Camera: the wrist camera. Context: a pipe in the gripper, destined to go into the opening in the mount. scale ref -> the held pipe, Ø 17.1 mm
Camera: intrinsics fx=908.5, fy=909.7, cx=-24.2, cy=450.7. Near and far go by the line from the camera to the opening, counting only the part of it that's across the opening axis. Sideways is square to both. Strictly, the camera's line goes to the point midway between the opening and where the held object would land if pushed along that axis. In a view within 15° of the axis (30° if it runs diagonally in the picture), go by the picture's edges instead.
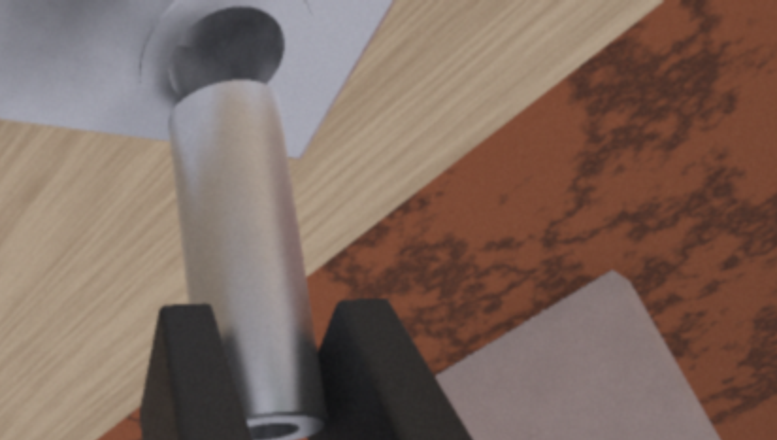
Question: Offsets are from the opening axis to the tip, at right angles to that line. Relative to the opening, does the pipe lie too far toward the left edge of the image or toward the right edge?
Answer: It lies too far toward the left edge.

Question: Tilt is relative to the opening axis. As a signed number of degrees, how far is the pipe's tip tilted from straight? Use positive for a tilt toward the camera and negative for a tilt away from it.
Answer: +16°

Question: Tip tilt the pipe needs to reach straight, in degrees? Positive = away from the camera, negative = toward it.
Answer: +16°

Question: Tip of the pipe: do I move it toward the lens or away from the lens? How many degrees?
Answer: Away from the lens, 16°

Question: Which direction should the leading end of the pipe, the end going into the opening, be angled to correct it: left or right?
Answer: left

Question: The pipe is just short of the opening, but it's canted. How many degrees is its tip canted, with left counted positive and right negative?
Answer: -7°

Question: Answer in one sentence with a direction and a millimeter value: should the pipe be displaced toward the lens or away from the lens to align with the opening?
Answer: It should be displaced 4.3 mm toward the lens.
